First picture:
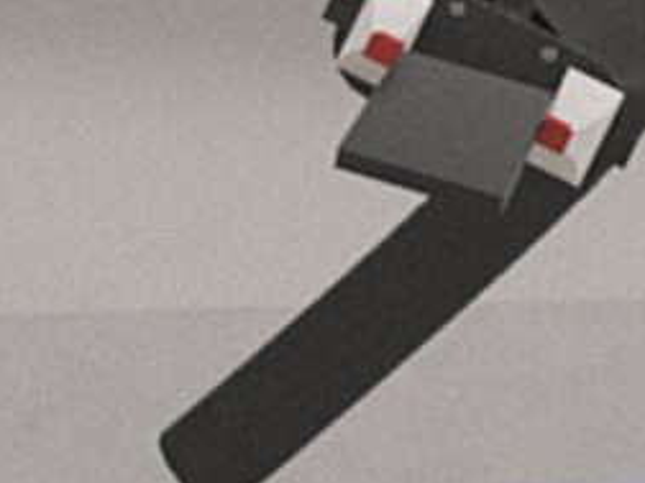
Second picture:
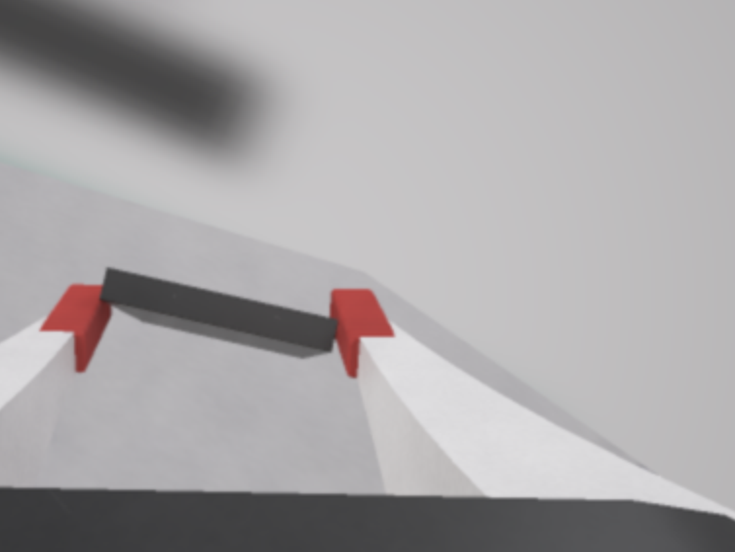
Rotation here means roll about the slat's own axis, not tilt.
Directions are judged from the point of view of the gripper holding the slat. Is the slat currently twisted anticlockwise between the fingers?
no
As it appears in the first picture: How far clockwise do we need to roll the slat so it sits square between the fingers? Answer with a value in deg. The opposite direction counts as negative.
12
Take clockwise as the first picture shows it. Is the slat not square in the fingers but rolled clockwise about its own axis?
no
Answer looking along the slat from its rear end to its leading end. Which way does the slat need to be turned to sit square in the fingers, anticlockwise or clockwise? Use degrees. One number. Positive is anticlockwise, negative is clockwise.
12
